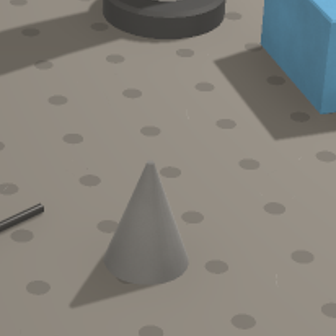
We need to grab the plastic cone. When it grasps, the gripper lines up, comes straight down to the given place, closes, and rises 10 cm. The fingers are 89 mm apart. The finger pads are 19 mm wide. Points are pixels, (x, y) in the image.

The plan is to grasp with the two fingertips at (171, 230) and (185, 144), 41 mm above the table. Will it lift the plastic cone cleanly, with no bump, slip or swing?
No
